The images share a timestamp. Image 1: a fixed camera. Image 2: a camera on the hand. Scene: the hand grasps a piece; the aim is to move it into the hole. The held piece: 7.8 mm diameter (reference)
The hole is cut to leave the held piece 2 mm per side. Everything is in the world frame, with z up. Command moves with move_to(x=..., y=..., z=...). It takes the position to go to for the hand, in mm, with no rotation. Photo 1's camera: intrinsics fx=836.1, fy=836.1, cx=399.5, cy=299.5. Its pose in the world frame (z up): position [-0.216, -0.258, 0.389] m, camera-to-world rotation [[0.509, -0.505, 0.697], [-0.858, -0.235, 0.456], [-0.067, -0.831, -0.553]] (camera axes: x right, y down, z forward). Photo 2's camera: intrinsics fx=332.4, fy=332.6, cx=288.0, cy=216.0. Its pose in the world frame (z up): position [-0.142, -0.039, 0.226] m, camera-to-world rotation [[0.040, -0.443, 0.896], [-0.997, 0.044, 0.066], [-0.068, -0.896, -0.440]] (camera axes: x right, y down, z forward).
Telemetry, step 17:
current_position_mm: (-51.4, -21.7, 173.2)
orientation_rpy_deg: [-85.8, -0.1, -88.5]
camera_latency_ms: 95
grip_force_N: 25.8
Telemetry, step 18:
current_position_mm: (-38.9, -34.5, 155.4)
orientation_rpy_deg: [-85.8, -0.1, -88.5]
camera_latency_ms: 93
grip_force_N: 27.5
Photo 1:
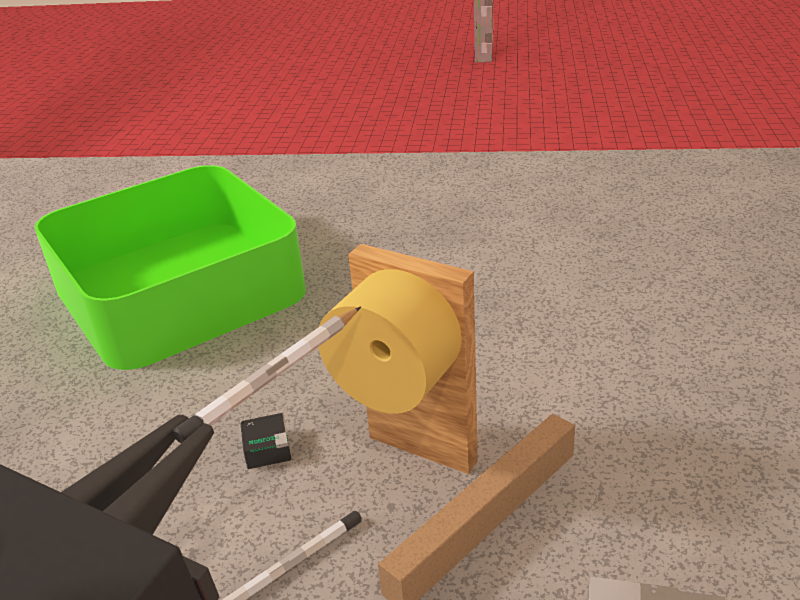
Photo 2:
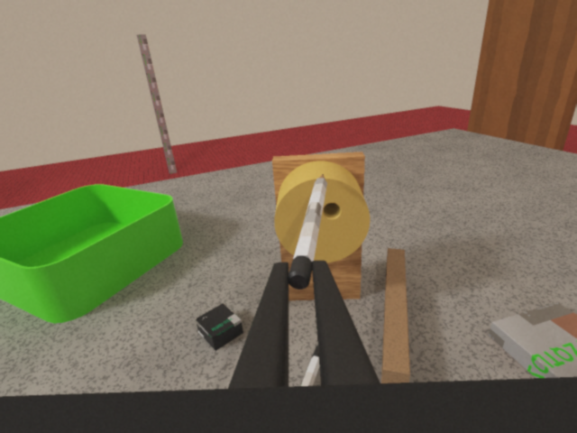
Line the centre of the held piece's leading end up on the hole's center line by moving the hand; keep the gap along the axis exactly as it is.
move_to(x=-38.9, y=-40.5, z=126.3)
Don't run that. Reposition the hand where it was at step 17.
move_to(x=-51.4, y=-21.7, z=173.2)
